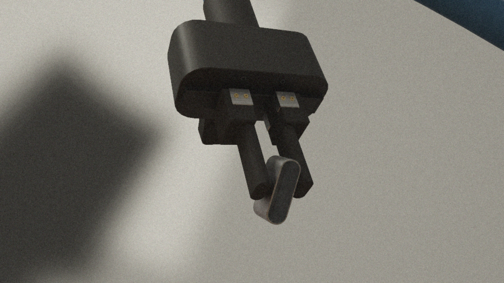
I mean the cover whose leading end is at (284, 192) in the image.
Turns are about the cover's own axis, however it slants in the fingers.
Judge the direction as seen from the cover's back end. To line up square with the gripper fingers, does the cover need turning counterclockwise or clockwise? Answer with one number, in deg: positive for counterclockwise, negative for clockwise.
-15.7
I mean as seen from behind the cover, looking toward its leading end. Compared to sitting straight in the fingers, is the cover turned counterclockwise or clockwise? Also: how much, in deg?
Counterclockwise, 15.7°
